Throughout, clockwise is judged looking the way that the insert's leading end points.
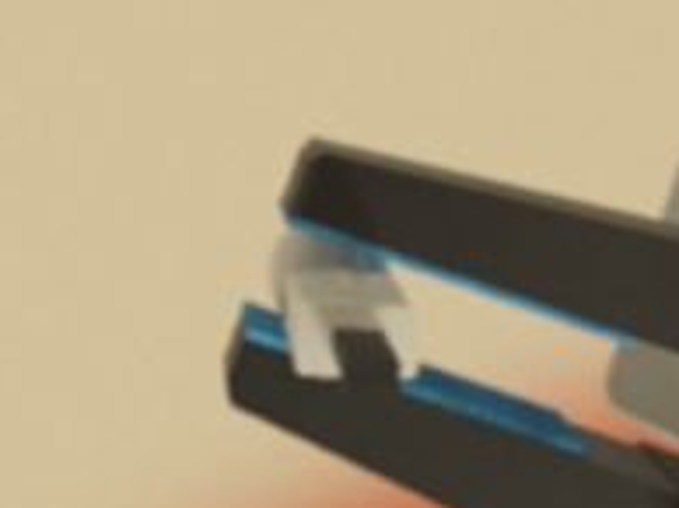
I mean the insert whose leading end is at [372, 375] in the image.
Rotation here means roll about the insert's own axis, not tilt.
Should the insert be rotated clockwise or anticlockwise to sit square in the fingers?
Anticlockwise

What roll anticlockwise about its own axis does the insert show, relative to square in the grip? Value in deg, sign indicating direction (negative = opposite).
-18
